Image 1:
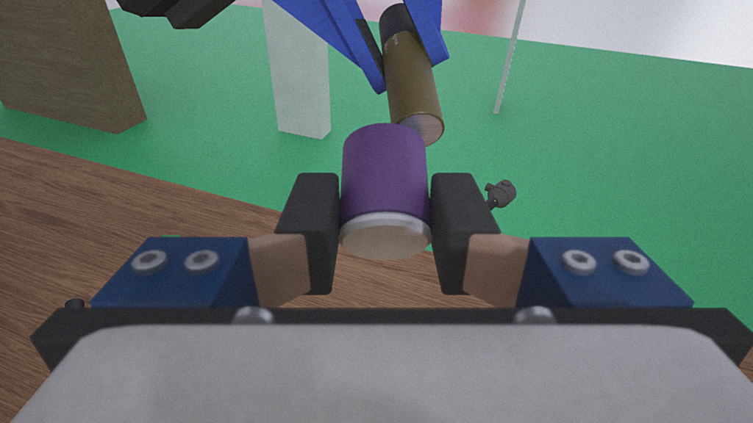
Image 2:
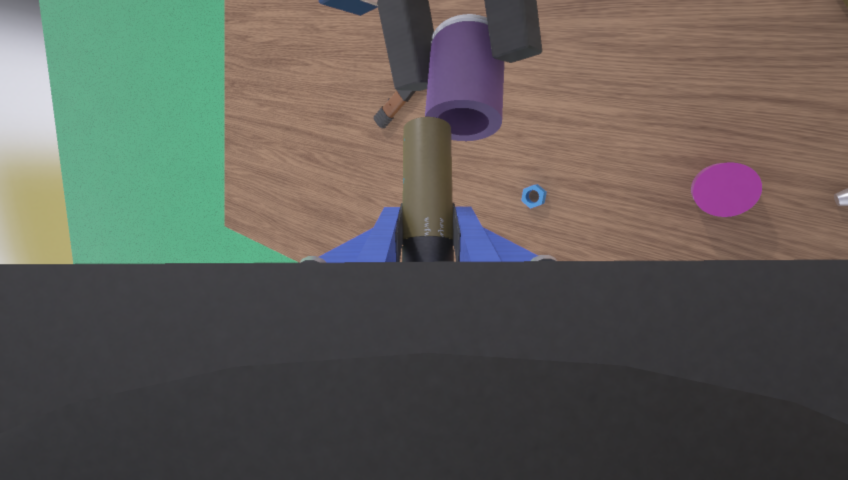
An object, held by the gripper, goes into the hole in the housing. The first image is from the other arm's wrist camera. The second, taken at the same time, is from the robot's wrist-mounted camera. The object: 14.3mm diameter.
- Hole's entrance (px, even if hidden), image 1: (384, 150)
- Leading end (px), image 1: (418, 132)
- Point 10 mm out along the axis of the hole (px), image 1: (383, 123)
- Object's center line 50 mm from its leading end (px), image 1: (399, 22)
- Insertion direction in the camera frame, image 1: [0.00, 0.88, -0.48]
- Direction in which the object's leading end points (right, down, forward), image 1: [0.07, 0.85, -0.52]
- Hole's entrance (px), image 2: (462, 122)
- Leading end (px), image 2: (427, 128)
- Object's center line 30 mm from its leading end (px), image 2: (427, 225)
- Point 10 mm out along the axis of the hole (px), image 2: (460, 153)
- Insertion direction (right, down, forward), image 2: [0.08, -0.97, 0.22]
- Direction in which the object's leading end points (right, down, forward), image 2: [0.00, -0.98, 0.22]
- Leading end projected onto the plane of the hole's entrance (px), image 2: (427, 121)
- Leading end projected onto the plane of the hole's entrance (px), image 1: (418, 139)

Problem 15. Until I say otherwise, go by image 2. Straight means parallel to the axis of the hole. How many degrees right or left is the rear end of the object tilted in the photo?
5° right.

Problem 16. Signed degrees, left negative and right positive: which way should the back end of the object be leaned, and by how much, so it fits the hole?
-5°

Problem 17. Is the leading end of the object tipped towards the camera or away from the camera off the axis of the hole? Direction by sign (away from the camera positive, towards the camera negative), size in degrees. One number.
0

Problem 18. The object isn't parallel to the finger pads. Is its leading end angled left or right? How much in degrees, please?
0°

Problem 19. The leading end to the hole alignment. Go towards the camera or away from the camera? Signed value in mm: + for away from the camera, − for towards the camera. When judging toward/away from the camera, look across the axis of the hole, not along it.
-1

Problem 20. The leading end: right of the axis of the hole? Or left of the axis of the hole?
Left

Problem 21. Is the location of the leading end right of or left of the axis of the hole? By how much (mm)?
Left, 10 mm

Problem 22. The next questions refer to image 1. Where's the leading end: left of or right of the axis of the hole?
Right

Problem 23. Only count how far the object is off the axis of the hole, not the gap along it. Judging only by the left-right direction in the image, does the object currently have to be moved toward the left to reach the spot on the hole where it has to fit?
Yes

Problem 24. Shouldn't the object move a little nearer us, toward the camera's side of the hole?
No

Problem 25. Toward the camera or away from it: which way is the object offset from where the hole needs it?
Toward
